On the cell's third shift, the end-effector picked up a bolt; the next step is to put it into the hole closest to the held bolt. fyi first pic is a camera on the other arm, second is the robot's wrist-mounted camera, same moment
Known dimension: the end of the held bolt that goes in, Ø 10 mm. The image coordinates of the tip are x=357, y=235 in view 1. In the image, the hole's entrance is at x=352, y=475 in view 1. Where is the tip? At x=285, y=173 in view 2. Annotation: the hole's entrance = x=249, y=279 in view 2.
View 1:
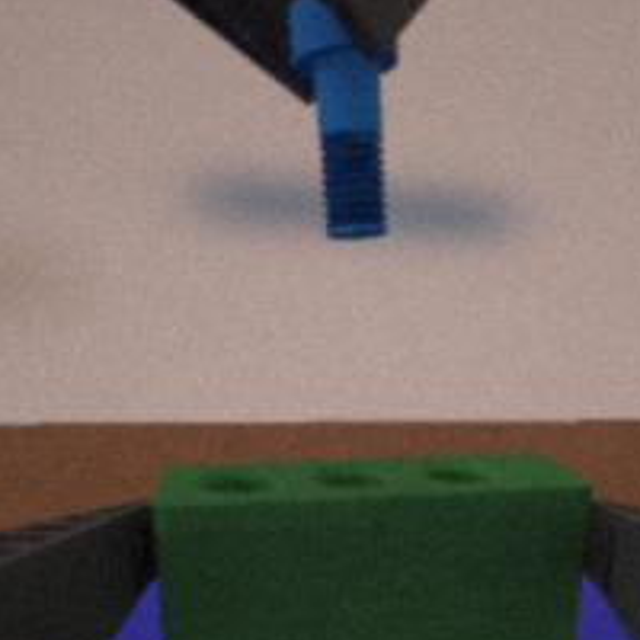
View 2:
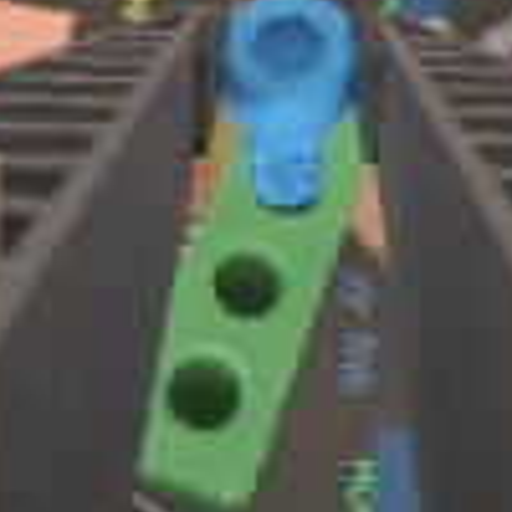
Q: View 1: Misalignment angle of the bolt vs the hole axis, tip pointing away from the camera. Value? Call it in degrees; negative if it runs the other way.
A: -6.4
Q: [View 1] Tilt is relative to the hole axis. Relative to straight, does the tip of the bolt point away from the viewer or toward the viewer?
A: toward
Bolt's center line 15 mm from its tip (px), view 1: x=350, y=131
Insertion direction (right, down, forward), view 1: [-0.02, 0.96, 0.29]
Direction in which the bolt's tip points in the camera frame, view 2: [-0.01, 0.55, 0.84]
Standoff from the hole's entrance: 38.2 mm
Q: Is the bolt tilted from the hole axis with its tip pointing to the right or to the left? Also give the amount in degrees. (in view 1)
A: 4.6 deg right
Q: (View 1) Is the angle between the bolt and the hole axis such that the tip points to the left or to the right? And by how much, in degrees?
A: 4.6 deg right
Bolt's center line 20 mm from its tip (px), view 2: x=287, y=101
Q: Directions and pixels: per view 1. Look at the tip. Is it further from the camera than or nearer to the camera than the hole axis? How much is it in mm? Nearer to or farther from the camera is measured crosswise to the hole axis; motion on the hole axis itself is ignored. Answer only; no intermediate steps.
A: 0.1 mm further
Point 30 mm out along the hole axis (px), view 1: x=355, y=291
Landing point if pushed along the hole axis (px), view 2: x=249, y=278
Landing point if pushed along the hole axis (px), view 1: x=354, y=475
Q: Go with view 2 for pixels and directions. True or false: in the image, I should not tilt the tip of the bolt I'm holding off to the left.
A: False
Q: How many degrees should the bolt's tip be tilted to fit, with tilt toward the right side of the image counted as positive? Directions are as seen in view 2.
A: -7.3°
